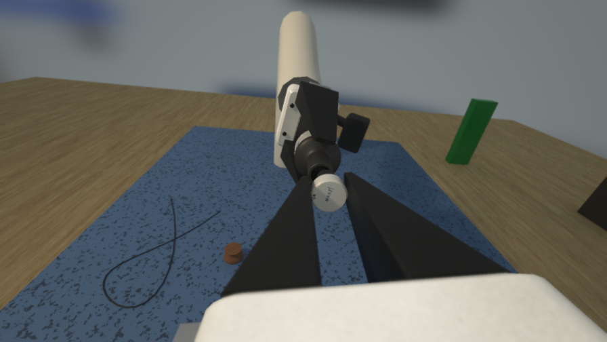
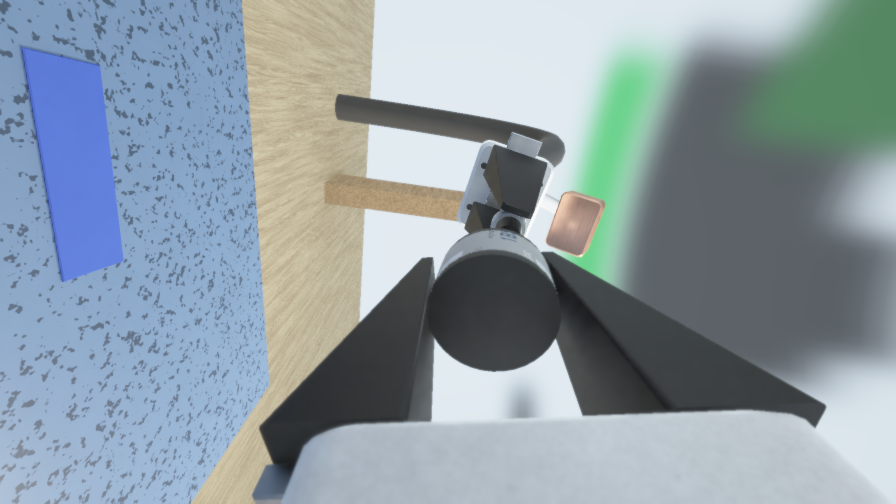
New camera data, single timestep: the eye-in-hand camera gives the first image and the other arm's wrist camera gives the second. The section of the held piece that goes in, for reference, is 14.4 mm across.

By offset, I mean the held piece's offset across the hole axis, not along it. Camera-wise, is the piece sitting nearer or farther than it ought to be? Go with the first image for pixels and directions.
nearer
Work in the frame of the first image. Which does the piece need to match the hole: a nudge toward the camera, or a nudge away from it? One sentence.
It needs a nudge away from the camera.
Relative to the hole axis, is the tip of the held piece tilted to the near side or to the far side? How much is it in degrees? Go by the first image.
Far side, 3 degrees
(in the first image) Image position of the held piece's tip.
x=326, y=178
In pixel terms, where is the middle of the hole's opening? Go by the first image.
x=320, y=175
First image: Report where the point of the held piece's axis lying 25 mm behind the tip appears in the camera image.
x=329, y=196
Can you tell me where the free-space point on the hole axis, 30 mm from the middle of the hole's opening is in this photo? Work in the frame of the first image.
x=324, y=195
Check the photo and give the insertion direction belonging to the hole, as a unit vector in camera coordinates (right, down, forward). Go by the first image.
[-0.01, -0.40, 0.92]
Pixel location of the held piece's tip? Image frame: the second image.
x=508, y=237
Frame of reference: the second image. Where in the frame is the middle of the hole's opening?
x=494, y=249
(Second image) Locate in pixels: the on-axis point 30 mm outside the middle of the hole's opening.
x=494, y=230
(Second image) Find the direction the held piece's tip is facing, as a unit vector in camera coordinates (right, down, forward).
[-0.16, 0.31, -0.94]
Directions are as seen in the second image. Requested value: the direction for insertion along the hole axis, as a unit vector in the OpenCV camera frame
[-0.13, 0.34, -0.93]
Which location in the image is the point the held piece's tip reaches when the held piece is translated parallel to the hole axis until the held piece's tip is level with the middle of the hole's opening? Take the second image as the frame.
x=509, y=250
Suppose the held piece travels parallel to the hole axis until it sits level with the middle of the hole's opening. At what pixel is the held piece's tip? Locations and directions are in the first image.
x=323, y=166
